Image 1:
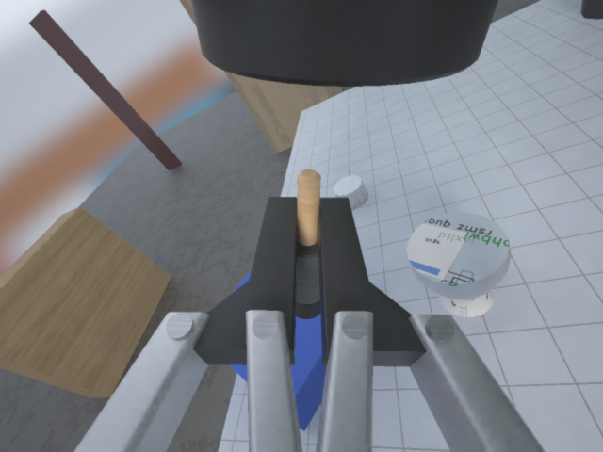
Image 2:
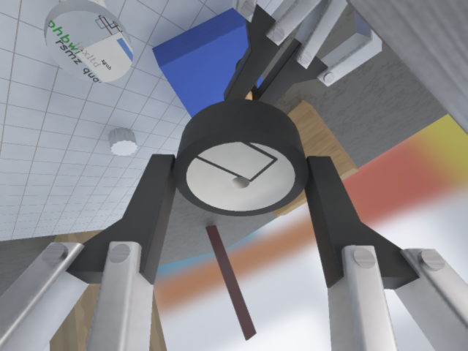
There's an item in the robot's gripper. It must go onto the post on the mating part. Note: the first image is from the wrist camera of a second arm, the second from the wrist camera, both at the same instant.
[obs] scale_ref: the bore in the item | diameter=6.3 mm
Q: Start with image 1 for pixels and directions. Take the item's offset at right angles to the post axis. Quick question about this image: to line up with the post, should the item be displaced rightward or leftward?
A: It should be displaced leftward.
